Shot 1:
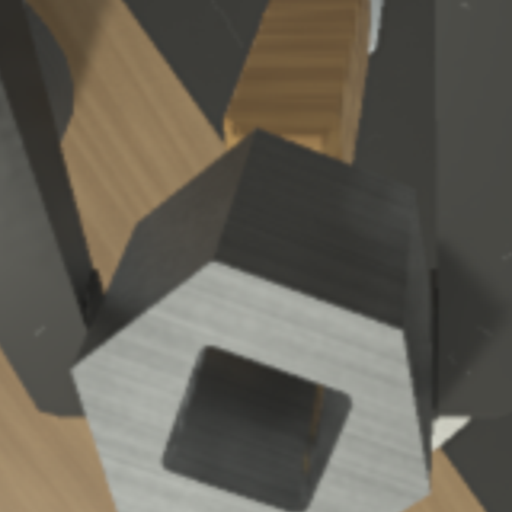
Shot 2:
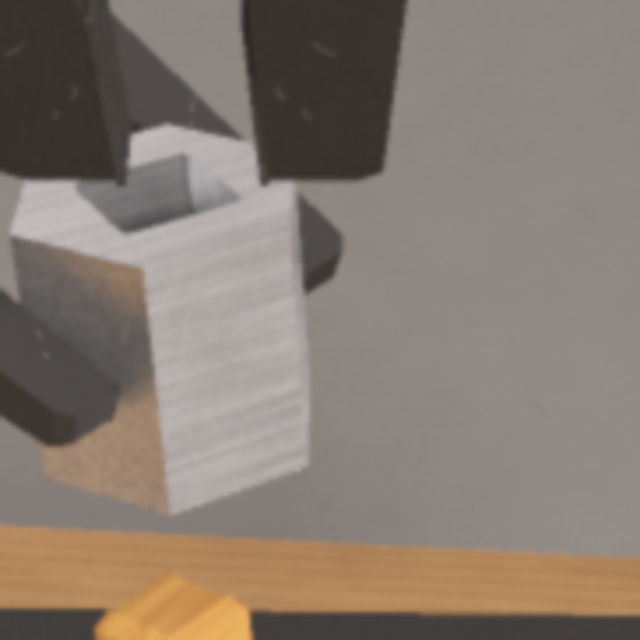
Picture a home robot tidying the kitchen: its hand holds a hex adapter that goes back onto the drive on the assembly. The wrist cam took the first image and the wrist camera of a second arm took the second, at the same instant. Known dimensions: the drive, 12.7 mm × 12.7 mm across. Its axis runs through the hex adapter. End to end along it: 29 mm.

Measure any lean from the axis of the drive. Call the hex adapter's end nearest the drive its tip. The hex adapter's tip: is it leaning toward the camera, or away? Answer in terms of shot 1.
toward

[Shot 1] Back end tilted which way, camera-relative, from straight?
Away from the camera.

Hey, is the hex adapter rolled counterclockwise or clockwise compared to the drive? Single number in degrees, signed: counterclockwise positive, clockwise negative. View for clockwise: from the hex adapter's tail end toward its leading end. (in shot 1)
-22.3

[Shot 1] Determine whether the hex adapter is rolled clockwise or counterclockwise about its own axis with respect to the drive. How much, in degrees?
22.3 degrees clockwise

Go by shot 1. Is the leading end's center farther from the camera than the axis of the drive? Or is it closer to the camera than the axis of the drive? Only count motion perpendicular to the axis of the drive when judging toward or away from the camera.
Farther

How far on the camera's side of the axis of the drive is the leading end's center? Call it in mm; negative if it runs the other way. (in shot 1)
-1.8

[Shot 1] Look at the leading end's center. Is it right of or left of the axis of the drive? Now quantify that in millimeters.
3.1 mm right
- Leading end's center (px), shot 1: [290, 278]
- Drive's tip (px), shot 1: [283, 175]
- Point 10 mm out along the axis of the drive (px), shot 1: [274, 209]
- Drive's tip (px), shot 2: [169, 603]
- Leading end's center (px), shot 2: [181, 432]
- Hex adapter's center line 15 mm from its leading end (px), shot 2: [168, 311]
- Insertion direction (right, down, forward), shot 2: [0.04, 0.87, 0.50]
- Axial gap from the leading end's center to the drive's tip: 21.8 mm
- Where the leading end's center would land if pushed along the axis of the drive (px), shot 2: [201, 599]
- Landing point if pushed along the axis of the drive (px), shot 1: [307, 197]
